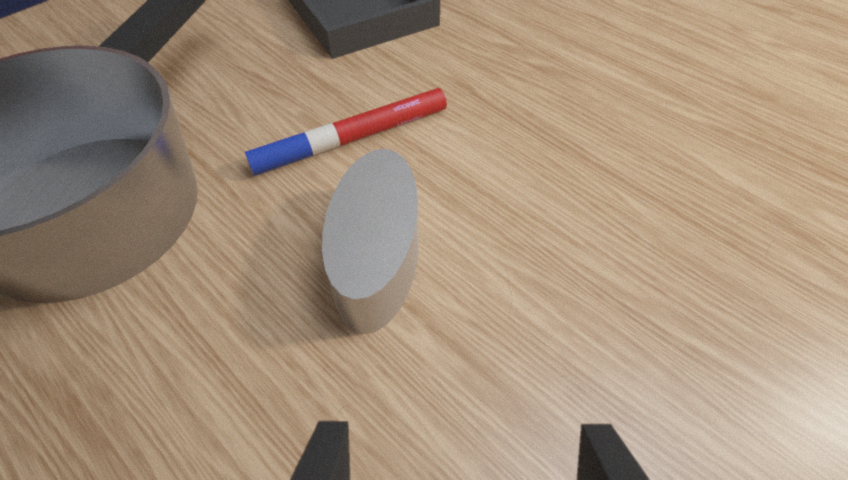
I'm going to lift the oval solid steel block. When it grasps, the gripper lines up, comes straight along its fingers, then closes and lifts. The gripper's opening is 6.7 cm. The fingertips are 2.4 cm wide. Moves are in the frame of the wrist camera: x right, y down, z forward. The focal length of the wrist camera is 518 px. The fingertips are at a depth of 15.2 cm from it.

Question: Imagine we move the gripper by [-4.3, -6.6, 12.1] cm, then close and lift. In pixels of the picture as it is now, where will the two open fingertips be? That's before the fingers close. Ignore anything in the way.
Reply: [302, 236] and [428, 236]

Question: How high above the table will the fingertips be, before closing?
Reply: 2.6 cm

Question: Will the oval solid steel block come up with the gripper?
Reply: Yes

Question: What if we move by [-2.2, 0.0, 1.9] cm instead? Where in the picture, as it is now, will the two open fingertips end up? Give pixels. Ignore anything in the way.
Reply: [290, 433] and [493, 435]

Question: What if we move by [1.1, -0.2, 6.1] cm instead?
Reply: [396, 389] and [559, 390]

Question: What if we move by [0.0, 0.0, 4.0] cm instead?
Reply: [365, 412] and [546, 414]
